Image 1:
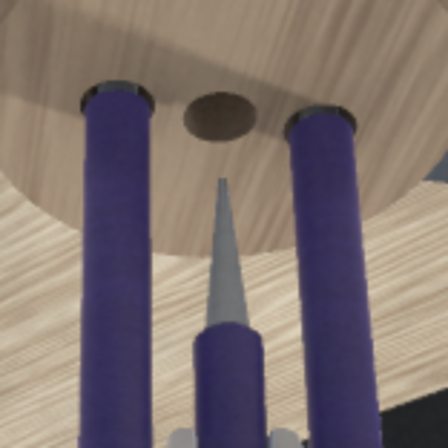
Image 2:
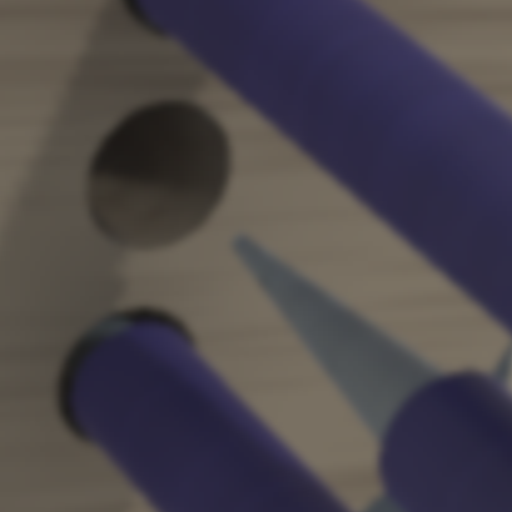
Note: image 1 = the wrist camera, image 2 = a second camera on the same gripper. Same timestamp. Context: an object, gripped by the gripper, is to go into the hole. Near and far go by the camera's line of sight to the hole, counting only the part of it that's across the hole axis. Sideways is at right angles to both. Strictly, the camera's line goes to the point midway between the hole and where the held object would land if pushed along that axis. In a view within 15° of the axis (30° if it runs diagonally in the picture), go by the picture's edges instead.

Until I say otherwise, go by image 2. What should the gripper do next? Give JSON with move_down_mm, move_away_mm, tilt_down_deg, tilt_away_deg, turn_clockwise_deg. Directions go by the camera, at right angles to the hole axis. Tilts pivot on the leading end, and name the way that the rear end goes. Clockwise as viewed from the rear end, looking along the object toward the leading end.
{"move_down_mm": 0.4, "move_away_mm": -0.3, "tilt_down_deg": 0, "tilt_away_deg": 0, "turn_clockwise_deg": 0}
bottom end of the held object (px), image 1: (222, 180)
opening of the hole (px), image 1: (220, 117)
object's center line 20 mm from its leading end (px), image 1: (226, 307)
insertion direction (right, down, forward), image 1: [0.00, -0.89, 0.46]
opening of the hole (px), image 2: (159, 176)
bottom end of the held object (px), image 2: (239, 242)
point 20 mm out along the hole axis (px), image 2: (308, 317)
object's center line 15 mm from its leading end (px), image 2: (358, 356)
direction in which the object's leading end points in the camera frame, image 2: [-0.48, -0.51, 0.72]
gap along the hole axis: 10.1 mm
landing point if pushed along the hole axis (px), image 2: (167, 173)
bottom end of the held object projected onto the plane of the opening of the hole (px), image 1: (220, 120)

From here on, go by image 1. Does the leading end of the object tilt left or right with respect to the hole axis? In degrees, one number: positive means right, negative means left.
0
